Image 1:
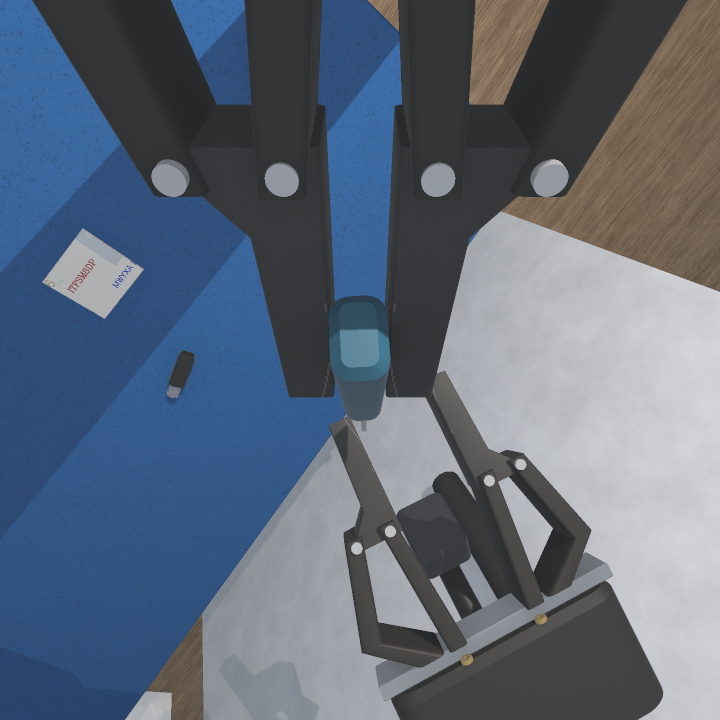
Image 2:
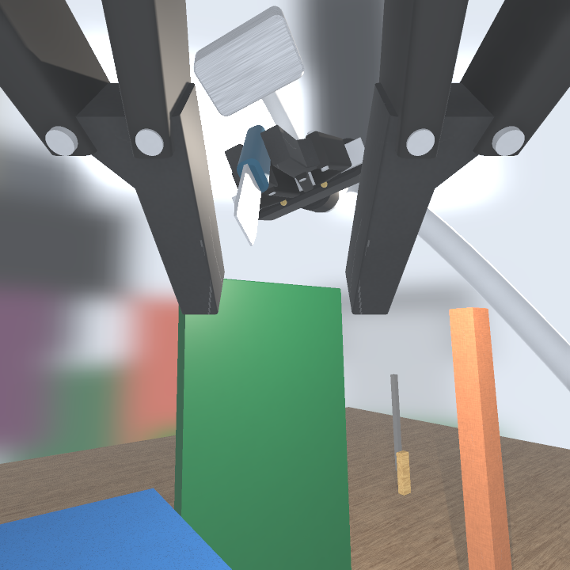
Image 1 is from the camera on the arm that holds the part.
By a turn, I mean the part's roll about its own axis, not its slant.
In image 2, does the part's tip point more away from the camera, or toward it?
Toward

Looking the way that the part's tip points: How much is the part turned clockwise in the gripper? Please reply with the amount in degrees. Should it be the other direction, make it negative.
-3.0

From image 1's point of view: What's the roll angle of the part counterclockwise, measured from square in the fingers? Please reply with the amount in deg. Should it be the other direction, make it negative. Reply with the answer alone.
3.0
